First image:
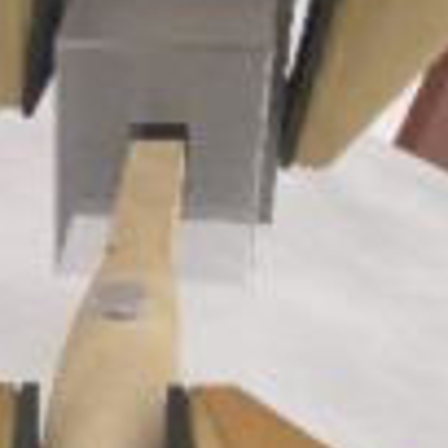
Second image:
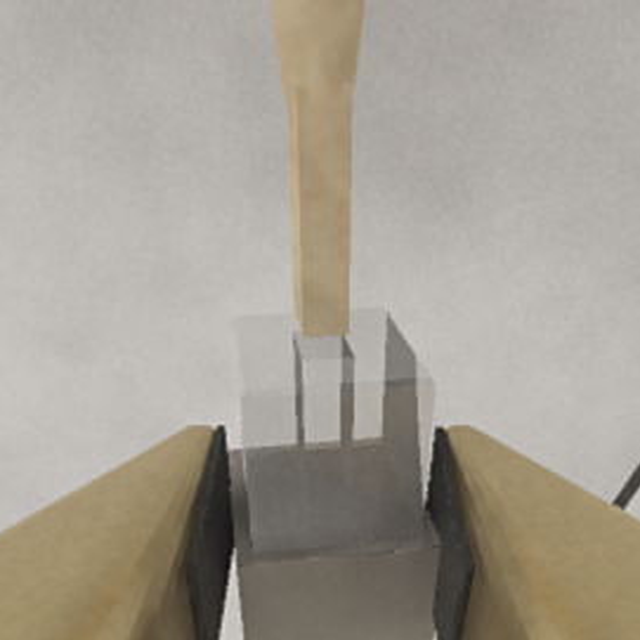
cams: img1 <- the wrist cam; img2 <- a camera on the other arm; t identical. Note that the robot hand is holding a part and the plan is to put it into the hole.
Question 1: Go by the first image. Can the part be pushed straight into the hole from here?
Yes. It's lined up and straight, so slide it straight in.
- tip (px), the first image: [156, 183]
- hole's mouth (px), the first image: [156, 171]
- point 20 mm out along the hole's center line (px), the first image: [130, 309]
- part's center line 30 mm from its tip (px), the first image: [110, 422]
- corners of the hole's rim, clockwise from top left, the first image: [128, 121], [189, 124], [183, 218], [125, 215]
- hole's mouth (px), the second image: [322, 343]
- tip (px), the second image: [320, 324]
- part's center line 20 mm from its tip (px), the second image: [317, 9]
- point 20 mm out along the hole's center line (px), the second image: [319, 39]
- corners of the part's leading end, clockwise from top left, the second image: [293, 313], [336, 310], [349, 336], [302, 339]
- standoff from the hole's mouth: 1.5 mm
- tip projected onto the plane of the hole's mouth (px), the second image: [320, 343]
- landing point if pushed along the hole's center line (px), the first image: [158, 174]
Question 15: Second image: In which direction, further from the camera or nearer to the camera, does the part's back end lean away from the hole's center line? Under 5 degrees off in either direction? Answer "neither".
neither
